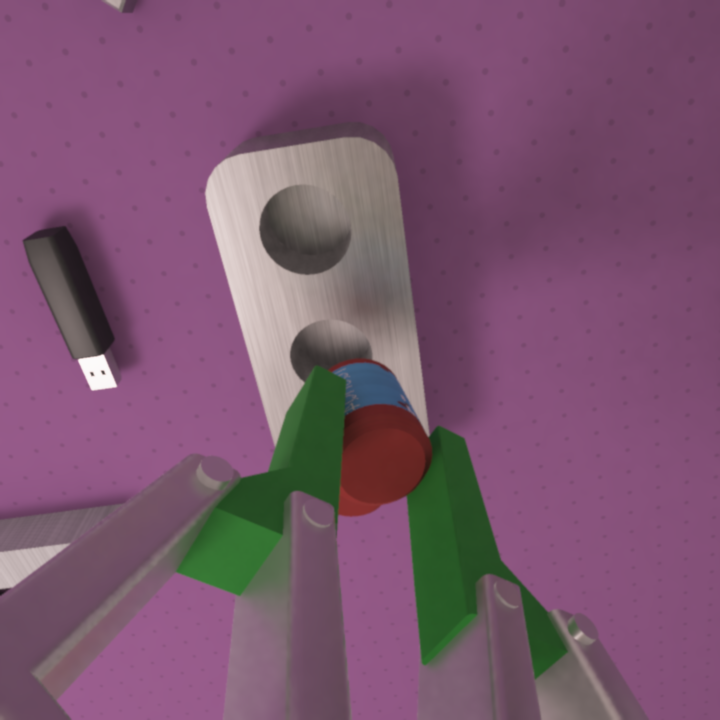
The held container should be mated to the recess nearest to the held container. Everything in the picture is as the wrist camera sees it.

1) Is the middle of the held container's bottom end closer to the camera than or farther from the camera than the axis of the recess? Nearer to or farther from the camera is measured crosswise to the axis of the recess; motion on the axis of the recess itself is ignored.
Closer
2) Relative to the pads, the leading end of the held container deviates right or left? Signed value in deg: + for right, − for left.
-7
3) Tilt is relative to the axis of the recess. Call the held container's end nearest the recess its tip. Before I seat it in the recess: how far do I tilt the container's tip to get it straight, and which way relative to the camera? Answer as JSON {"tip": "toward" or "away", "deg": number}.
{"tip": "toward", "deg": 6}
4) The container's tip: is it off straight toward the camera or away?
Away, by 6°.
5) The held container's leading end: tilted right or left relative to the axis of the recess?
Left
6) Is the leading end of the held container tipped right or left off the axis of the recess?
Left
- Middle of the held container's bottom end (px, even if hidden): [355, 396]
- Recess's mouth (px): [331, 356]
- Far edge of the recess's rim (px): [329, 391]
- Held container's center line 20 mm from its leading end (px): [371, 439]
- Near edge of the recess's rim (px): [333, 319]
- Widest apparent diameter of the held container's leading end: 73 px
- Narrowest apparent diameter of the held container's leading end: 63 px
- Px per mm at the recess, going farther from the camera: 3.2
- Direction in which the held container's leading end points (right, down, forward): [-0.18, -0.42, 0.89]
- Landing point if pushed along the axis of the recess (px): [356, 350]
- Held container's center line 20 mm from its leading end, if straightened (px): [353, 447]
